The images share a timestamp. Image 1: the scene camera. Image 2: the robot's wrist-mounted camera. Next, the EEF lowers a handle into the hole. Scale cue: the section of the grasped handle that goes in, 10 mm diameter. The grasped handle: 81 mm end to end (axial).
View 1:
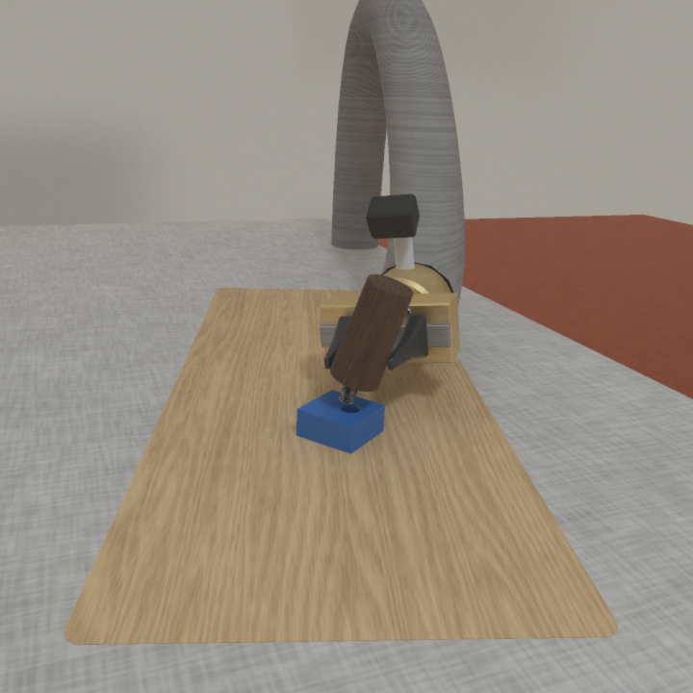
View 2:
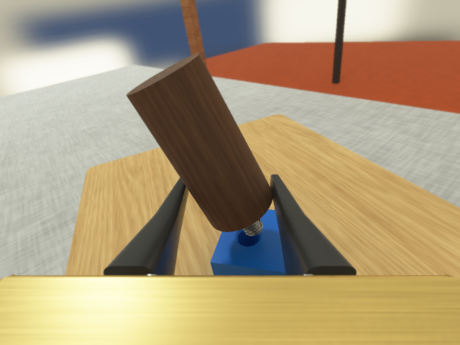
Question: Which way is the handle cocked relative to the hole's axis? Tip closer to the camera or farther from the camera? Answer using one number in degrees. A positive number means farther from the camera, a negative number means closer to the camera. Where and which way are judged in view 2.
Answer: -1
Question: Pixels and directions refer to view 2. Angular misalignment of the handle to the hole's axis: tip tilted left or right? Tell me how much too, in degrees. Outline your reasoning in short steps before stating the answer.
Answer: Tip at (254, 228)
50 mm back along its center line: (206, 147)
If it were straight, that would be at (243, 137)
The difference has a component of 38.1 px left
At about 2.51 px/mm, that's 38.1 / 2.51 = 15.2 mm
Its tail end leans asin(15.2 / 50) = 18° that way, so its tip points right
=> 18° right
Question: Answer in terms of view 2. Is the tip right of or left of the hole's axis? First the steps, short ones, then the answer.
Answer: Tip at (254, 228), hole at (248, 236)
Gap along the axis ≈ 4.9 mm
Pushed straight in, it lands at (255, 235)
Its miss has a component of 6.9 px right
Scale that way ≈ 1.97 px/mm
Offset = 6.9 / 1.97 = 3.5 mm
=> right
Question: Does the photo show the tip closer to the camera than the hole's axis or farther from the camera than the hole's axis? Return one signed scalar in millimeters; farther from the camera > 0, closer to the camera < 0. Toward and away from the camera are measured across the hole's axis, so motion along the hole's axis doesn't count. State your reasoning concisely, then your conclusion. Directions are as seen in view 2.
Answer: View 2: tip at (254, 228), hole at (248, 236)
View 1: tip at (345, 400), hole at (350, 408)
Let g be the gap along the axis, d the offset away from view 2's camera, and s the offset to the right in view 2
s ≈ 3.5 mm
In view 2 it looks 3.2 mm out along the axis: 0.69 g + 0.73 d - 0.01 s = 3.2
In view 1 it looks 5.0 mm out along the axis: 0.91 g - 0.4 d + 0.11 s = 5.0
Solving: g = 5.0 mm, d = -0.3 mm
=> -0.3
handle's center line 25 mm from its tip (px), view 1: (358, 366)
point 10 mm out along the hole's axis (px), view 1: (351, 393)
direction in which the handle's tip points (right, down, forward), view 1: [-0.32, 0.86, 0.40]
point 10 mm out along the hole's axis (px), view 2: (246, 221)
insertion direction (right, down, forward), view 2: [0.14, 0.83, 0.53]
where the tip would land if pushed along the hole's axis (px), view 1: (345, 407)
